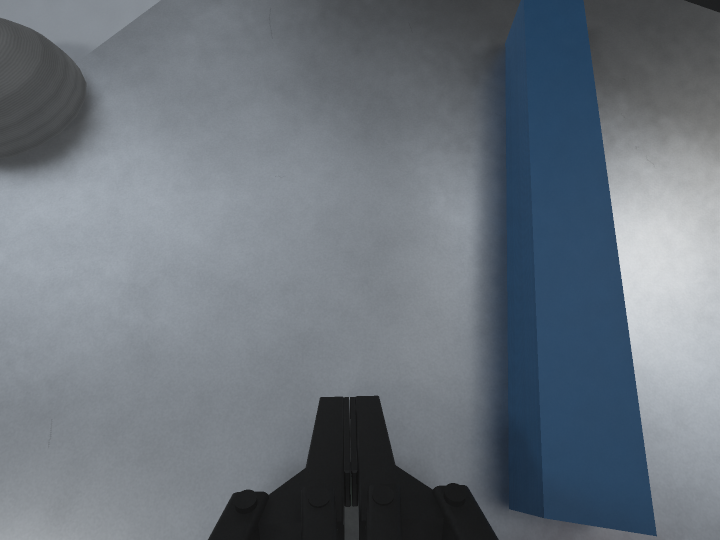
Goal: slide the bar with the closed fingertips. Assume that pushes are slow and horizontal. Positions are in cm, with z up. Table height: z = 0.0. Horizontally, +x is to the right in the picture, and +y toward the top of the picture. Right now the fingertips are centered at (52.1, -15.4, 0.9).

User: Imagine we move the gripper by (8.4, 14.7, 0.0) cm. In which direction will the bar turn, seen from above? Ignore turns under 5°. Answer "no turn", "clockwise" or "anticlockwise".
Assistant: clockwise

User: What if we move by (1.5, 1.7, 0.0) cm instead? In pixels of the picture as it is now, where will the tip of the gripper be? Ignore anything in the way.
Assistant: (397, 354)

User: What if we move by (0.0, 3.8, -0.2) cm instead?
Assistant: (350, 295)

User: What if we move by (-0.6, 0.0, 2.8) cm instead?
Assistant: (325, 397)
